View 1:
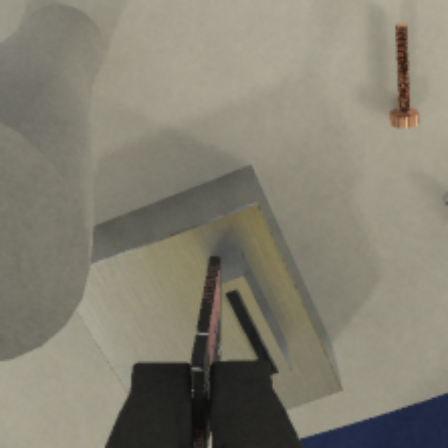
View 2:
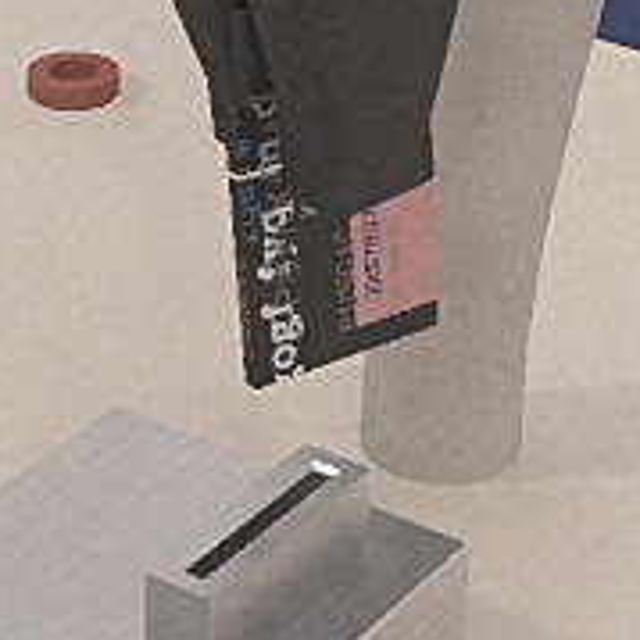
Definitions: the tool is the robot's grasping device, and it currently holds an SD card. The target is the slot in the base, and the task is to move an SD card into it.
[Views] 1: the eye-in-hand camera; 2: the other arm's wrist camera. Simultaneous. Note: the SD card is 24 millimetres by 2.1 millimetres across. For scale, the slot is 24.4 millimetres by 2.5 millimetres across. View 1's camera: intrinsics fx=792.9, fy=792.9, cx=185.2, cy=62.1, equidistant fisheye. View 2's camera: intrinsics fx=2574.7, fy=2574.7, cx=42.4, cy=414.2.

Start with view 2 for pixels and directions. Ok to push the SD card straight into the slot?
Not yet. Tilt the SD card's back end 5.2 degrees right and 3.9 degrees to the near side, pivoting on its leading end. Twist it 22.4 degrees counterclockwise, as seen from its back end. Move the SD card 8.4 mm left and 15.6 mm to the near side. Then push it straight in.
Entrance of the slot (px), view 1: (251, 335)
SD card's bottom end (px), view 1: (215, 306)
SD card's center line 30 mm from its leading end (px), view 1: (199, 407)
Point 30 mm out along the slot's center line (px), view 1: (260, 424)
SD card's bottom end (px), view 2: (343, 354)
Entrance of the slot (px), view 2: (259, 518)
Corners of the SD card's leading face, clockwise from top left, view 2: (245, 384), (427, 319), (438, 325), (256, 391)
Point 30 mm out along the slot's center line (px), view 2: (265, 270)
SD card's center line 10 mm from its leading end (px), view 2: (338, 271)
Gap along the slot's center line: 11.3 mm
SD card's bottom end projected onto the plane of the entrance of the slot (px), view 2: (339, 442)
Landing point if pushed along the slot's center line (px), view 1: (214, 276)
